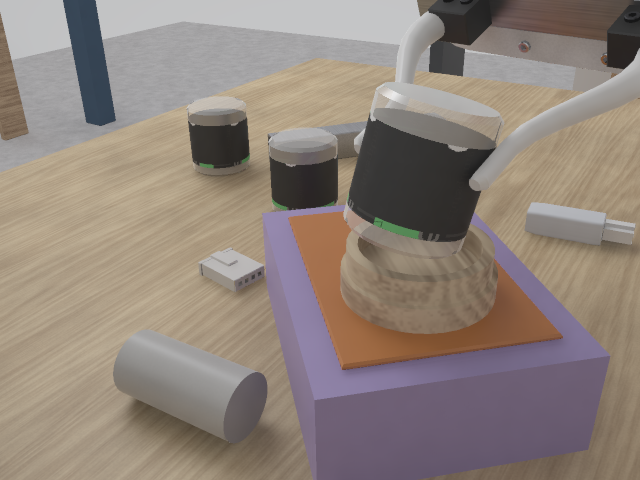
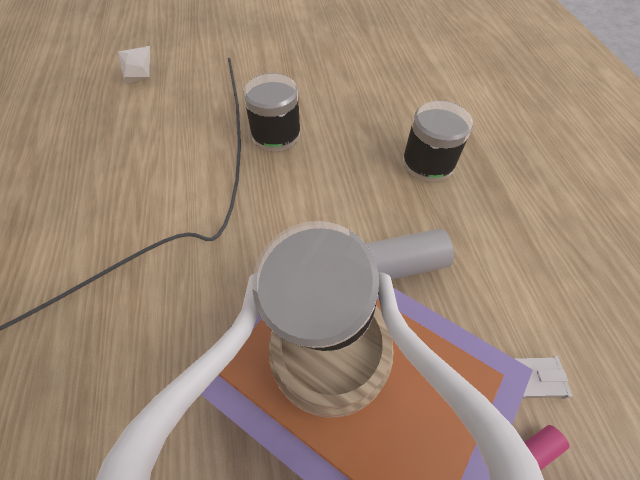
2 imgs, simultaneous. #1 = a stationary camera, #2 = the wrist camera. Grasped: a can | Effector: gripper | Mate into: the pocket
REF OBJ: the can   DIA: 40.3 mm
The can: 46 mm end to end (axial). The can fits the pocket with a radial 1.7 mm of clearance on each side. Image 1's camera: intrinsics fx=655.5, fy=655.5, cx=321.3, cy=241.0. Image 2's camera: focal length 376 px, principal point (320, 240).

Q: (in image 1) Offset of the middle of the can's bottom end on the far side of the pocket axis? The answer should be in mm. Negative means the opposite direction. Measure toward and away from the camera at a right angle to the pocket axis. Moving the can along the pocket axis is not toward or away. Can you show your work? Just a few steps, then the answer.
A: Image 1: bottom at (400, 234), pocket at (419, 243)
Image 2: bottom at (327, 302), pocket at (331, 340)
Let g be the gap along the axis, d the offset away from image 1's camera, and s the offset to the right in image 1
s ≈ -6.5 mm
In image 1 it looks 2.8 mm out along the axis: 0.88 g + 0.47 d + 0.01 s = 2.8
In image 2 it looks 15.5 mm out along the axis: 0.29 g - 0.71 d - 0.63 s = 15.5
Solving: g = 9.7 mm, d = -12.1 mm
Answer: -12.1

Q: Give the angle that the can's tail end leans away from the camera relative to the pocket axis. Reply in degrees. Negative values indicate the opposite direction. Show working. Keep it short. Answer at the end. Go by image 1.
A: If it were straight, the can would be seen about 63° from end-on
It's seen about 70° from end-on
Its tail end leans 70 - 63 = 7° away from the camera, so its bottom points toward the camera
Answer: 7

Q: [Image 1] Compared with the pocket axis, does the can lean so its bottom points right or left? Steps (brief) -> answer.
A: Bottom at (400, 234)
30 mm back along its center line: (426, 147)
If it were straight, that would be at (404, 148)
The difference has a component of 22.2 px right
At about 3.24 px/mm, that's 22.2 / 3.24 = 6.9 mm
Its tail end leans asin(6.9 / 30) = 13° that way, so its bottom points left
Answer: Left
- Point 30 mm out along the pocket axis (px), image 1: (424, 163)
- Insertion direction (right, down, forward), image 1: [0.02, 0.88, 0.47]
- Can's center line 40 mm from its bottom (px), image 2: (316, 283)
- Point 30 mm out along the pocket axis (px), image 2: (333, 315)
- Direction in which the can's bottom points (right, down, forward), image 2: [0.11, 0.31, 0.94]
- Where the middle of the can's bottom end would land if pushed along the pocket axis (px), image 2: (327, 310)
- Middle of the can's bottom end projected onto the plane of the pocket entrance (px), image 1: (399, 259)

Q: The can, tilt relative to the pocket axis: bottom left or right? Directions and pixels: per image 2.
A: Right

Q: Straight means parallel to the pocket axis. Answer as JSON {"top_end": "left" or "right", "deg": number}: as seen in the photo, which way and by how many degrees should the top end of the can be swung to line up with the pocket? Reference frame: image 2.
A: {"top_end": "right", "deg": 5}
